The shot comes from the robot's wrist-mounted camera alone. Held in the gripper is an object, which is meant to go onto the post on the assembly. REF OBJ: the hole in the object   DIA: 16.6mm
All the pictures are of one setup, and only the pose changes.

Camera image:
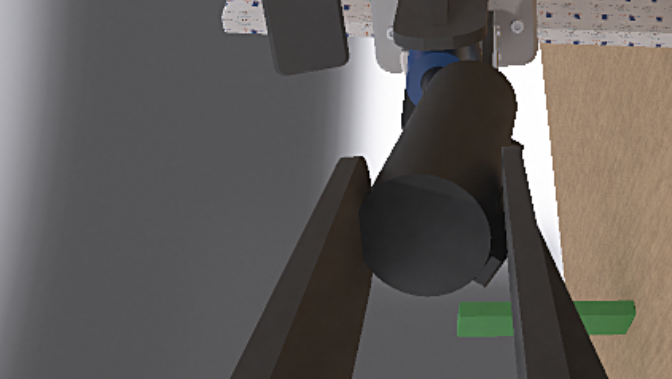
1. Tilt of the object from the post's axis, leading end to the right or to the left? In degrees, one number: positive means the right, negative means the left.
8.0
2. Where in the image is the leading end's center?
(470,103)

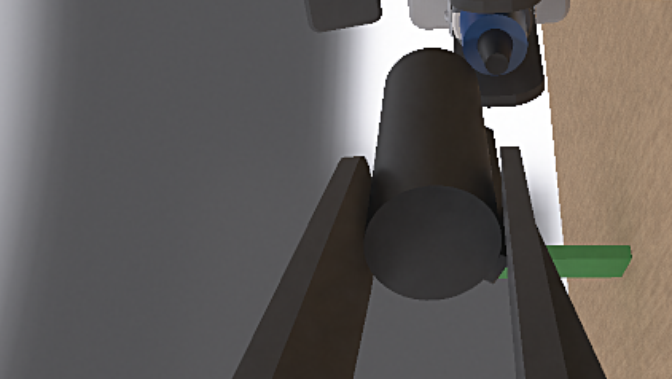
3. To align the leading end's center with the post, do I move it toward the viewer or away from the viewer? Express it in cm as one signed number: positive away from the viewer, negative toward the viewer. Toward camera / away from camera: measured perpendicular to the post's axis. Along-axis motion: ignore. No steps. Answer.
-0.35
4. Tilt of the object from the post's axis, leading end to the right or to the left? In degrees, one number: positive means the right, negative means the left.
-2.7
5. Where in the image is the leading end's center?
(431,90)

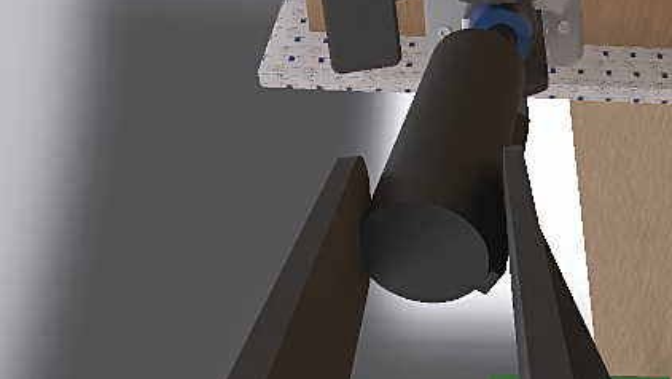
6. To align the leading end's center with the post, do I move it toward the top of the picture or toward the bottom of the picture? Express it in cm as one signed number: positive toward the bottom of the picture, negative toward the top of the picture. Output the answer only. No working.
-0.06
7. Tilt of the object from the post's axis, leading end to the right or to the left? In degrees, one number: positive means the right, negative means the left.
7.7
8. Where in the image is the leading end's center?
(477,69)

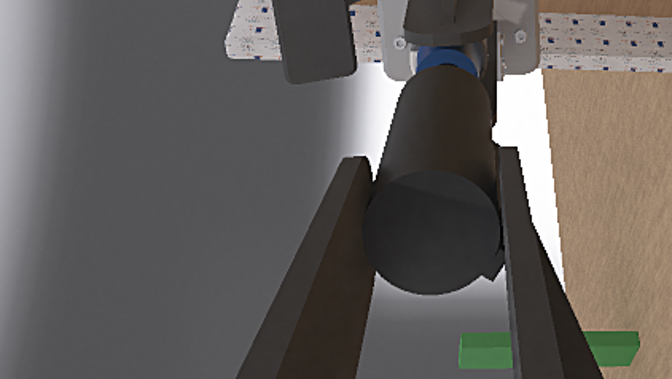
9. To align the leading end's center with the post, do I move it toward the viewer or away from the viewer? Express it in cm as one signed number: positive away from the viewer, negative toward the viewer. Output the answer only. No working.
0.00
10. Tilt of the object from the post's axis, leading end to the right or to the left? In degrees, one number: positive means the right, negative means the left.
0.0
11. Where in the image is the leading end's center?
(443,109)

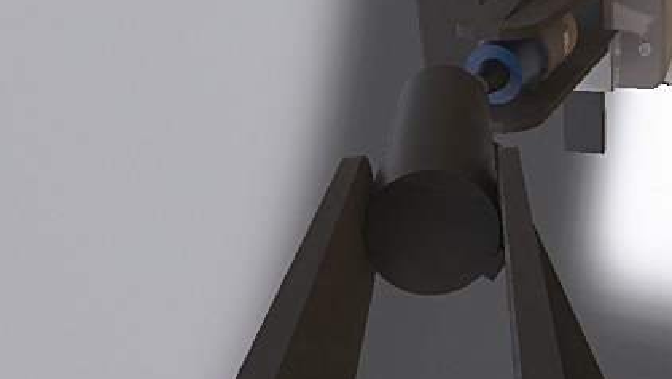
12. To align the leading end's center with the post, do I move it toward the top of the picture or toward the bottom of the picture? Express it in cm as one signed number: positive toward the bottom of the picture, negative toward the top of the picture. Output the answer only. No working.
-0.04
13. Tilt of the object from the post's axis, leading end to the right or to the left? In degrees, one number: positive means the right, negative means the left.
-20.1
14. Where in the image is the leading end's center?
(443,109)

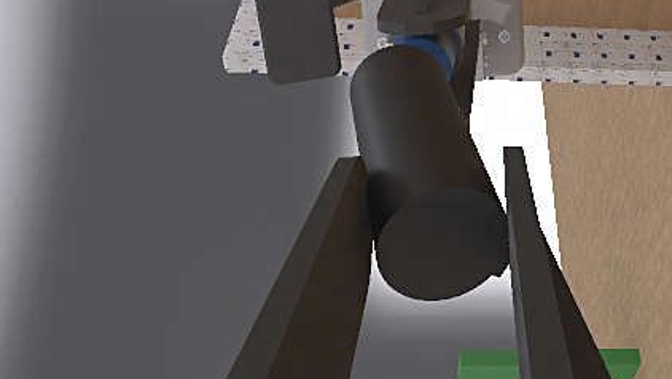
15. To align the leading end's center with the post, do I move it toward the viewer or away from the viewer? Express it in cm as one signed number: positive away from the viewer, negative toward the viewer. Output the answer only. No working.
0.16
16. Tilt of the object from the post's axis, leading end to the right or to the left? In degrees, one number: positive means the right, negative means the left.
-15.0
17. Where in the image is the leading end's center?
(398,87)

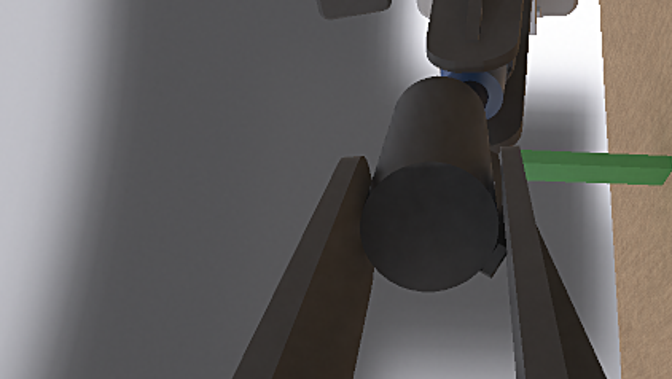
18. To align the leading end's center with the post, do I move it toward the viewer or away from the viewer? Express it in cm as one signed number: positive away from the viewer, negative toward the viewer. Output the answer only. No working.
0.18
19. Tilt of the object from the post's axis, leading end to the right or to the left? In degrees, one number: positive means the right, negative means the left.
-2.2
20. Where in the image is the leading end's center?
(439,121)

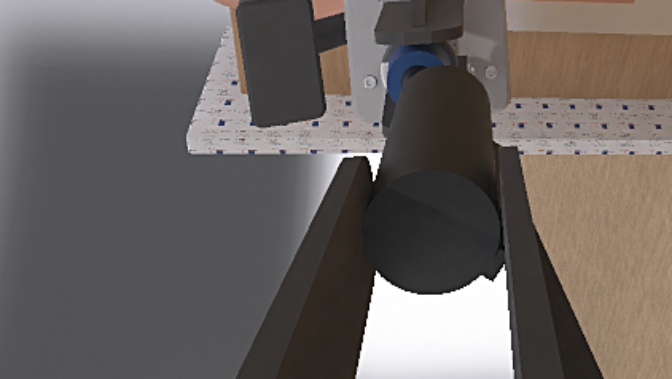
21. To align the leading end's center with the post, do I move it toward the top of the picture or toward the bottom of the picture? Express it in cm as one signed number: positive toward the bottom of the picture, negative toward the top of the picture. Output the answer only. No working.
-0.18
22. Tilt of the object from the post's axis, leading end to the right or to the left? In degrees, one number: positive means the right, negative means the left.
2.6
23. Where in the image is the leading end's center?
(443,109)
